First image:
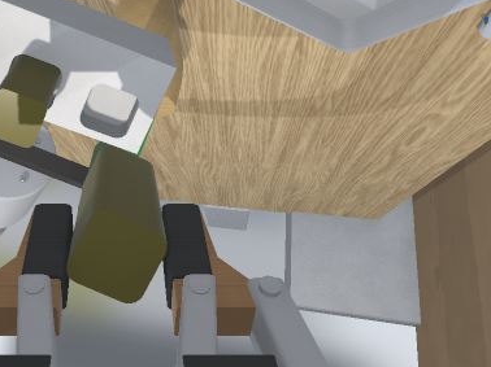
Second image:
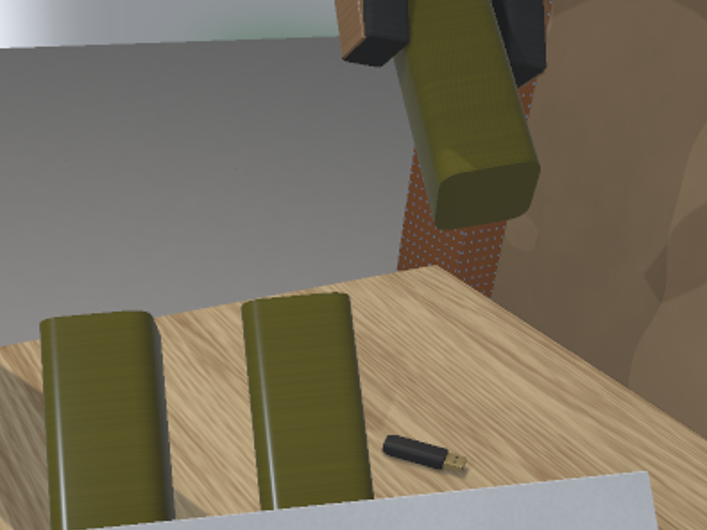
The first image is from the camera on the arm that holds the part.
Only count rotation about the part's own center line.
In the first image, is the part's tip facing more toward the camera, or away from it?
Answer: Away
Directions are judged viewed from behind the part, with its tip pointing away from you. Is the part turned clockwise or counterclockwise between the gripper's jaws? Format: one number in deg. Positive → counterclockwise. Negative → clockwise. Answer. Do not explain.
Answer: -25
